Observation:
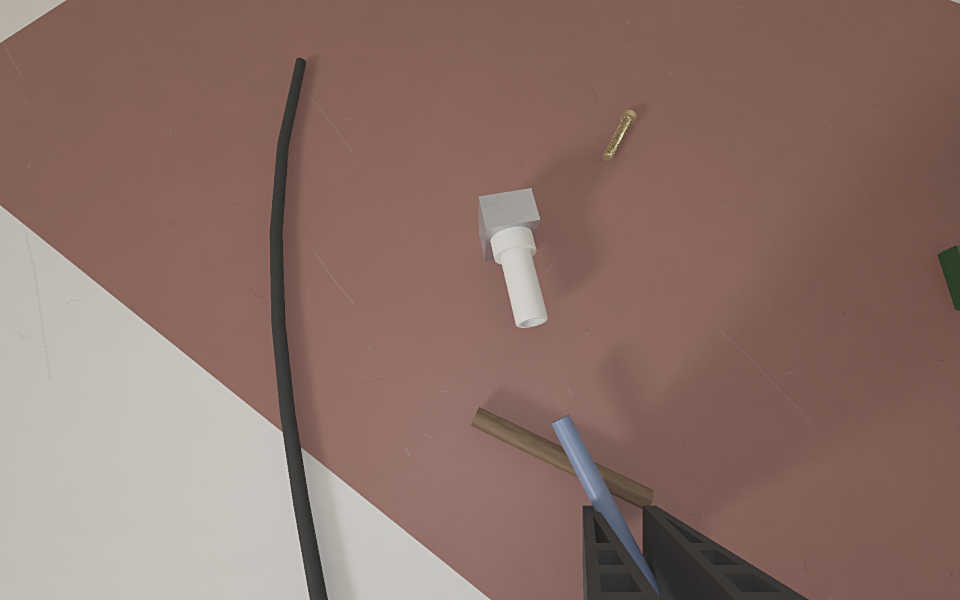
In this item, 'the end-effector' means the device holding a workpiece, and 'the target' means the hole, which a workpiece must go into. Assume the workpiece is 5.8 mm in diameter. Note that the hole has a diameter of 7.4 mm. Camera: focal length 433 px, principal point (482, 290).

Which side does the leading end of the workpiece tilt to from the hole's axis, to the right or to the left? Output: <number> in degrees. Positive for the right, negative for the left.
-14
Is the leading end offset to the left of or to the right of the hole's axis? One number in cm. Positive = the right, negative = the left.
0.11
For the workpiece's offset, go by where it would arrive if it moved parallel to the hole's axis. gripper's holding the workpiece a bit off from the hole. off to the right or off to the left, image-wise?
to the right
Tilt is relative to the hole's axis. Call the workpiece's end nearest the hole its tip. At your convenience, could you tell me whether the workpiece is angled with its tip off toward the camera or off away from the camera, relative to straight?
Toward
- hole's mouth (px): (532, 322)
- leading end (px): (560, 419)
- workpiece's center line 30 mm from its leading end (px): (614, 525)
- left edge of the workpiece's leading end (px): (551, 423)
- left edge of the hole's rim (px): (520, 325)
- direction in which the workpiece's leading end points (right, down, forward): [-0.44, -0.86, 0.27]
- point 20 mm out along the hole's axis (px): (548, 386)
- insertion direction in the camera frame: [-0.19, -0.91, 0.37]
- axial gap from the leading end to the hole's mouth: 2.95 cm
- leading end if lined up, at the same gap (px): (556, 419)
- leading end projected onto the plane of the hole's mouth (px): (535, 322)
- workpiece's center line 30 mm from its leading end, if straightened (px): (589, 537)
